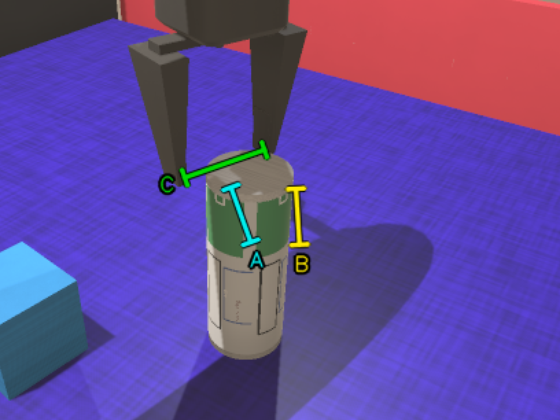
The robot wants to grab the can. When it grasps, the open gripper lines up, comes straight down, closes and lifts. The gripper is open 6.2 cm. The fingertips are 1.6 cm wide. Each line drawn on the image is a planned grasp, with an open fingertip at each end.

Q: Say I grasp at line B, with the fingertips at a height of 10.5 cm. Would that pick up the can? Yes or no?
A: No
